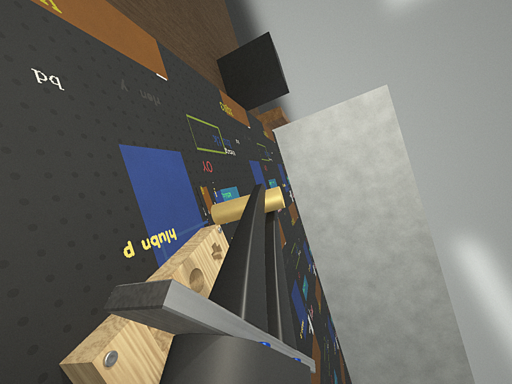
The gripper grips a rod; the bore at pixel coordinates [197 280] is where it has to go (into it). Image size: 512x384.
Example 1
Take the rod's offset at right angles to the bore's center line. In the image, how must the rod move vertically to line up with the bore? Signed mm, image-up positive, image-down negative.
-43 mm
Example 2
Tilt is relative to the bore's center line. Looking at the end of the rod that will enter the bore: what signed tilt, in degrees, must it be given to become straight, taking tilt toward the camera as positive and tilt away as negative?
-7°
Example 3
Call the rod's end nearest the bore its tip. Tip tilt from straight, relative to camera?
7° toward the camera.
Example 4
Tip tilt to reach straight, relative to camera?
7° away from the camera.
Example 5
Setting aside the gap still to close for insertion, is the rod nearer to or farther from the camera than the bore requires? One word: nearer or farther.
nearer
